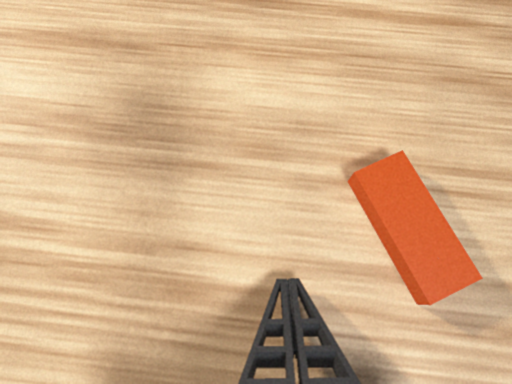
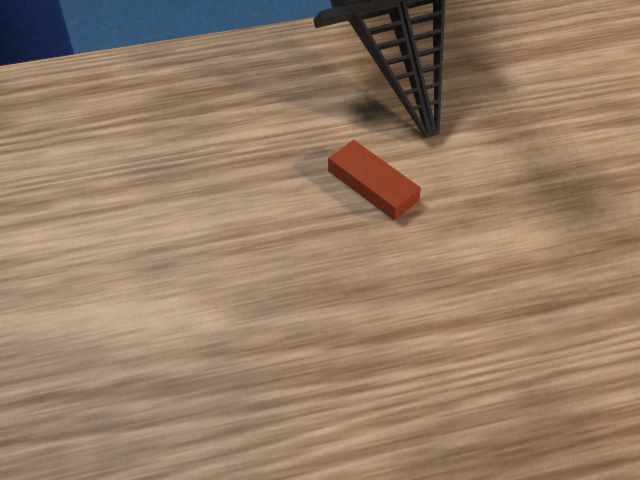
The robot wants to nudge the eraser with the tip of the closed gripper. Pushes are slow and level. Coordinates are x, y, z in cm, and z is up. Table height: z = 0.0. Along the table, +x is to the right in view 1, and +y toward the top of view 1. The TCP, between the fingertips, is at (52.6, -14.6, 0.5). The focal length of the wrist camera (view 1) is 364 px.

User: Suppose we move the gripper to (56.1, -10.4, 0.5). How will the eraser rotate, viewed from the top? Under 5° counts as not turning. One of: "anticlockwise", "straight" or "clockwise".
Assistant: clockwise
